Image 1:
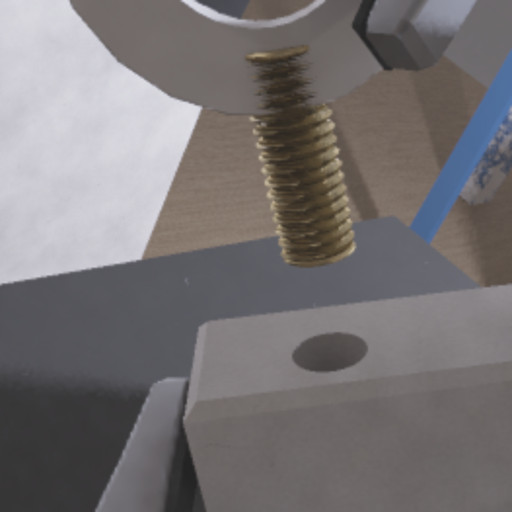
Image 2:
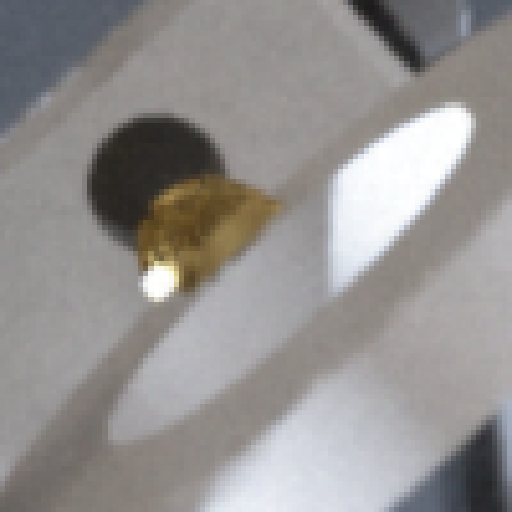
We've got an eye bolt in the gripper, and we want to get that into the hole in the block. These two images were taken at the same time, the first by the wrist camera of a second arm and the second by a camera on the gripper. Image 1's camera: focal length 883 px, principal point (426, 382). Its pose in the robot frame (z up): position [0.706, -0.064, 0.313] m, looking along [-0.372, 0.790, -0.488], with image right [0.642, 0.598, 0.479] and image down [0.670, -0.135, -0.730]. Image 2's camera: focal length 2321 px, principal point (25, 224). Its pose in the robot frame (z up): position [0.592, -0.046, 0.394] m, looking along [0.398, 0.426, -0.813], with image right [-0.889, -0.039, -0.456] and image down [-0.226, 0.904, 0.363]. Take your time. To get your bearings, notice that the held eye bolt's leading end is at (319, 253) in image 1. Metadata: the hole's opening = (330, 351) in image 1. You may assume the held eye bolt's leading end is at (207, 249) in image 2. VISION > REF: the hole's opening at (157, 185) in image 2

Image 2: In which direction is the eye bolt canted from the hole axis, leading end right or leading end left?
left

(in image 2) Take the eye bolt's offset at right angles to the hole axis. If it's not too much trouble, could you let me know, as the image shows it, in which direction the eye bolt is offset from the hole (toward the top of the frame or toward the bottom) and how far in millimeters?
Toward the bottom of the frame, 3.6 mm

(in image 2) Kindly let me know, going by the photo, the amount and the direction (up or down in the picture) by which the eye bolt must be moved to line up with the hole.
Up, 3.6 mm

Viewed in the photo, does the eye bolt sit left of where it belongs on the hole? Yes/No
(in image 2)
No

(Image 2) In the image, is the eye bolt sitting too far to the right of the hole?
Yes
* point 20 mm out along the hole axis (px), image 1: (309, 211)
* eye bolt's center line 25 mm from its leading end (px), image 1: (278, 54)
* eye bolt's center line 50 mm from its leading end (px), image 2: (363, 342)
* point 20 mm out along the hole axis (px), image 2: (170, 203)
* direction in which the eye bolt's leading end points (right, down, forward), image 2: [-0.06, -0.07, 1.00]
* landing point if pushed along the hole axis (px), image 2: (197, 234)
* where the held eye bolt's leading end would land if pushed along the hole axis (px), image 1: (331, 334)

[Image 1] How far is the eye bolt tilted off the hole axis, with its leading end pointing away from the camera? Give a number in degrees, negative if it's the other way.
-3.3

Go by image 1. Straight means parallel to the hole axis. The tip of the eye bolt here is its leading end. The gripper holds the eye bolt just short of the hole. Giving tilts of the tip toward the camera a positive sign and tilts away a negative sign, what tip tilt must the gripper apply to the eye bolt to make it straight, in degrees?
-3.3°
